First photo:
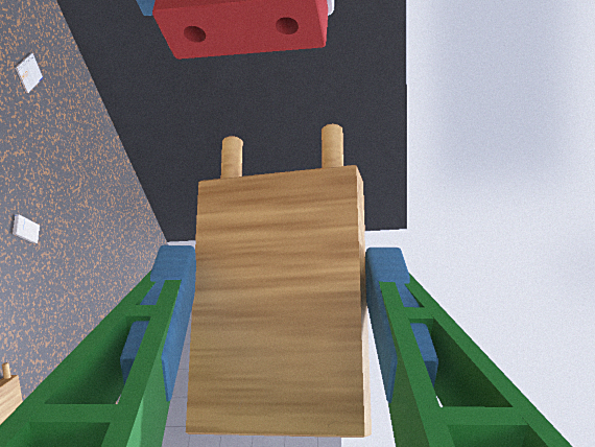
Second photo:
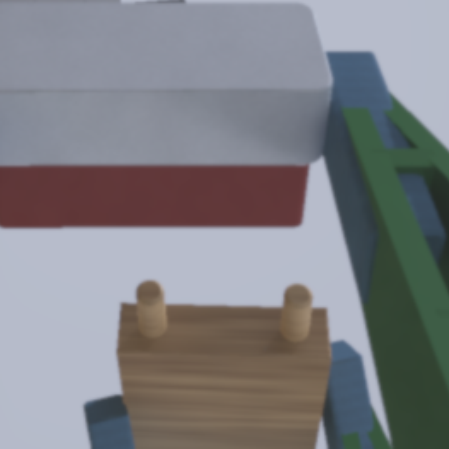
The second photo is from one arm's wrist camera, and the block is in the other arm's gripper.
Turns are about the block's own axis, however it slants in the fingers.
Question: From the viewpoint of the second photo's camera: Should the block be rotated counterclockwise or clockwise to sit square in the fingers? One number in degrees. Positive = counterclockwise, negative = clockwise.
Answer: 16
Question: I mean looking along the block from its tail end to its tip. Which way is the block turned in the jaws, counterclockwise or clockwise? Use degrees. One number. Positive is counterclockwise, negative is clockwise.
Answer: 16
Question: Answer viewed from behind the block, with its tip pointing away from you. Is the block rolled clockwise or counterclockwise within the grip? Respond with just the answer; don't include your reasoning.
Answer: counterclockwise
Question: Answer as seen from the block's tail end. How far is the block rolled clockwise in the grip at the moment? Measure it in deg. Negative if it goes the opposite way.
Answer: -16
